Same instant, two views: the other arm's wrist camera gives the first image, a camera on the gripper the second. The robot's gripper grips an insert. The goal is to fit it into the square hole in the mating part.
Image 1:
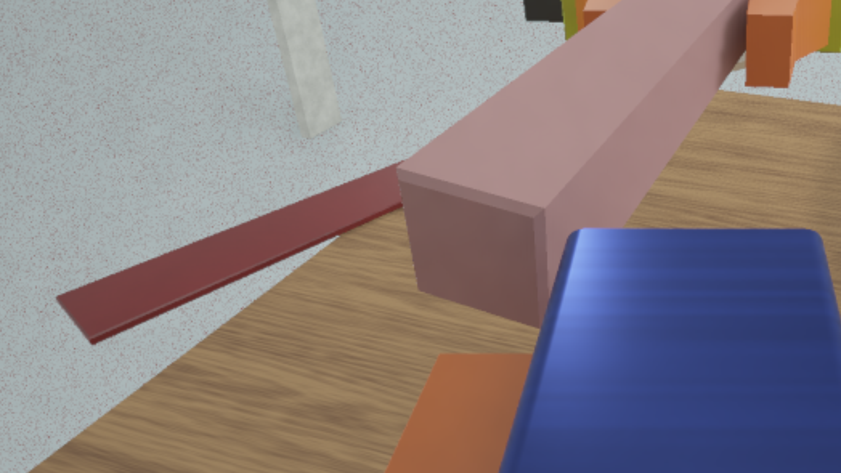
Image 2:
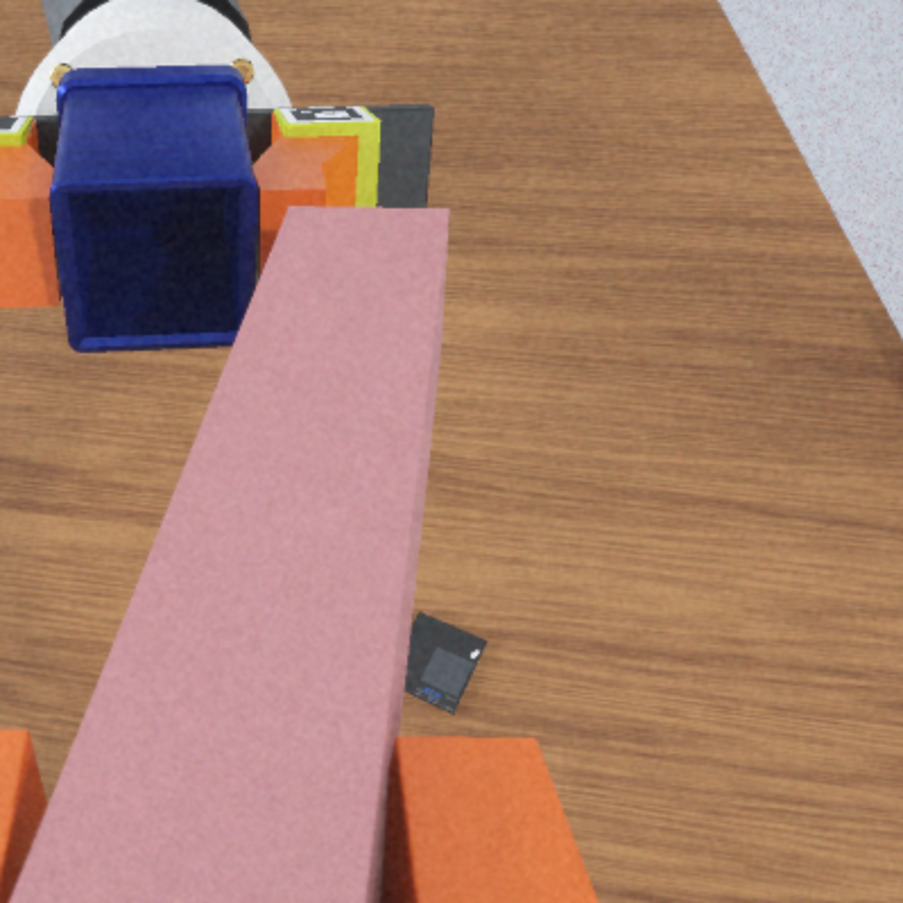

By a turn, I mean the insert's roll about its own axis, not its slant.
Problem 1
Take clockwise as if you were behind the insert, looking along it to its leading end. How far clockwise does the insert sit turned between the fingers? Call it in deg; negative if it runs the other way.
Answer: -5

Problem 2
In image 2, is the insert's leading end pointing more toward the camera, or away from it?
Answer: away

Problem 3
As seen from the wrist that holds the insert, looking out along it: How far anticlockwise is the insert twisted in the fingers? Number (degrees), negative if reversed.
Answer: 5

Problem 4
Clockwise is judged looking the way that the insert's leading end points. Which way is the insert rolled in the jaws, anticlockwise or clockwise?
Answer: anticlockwise
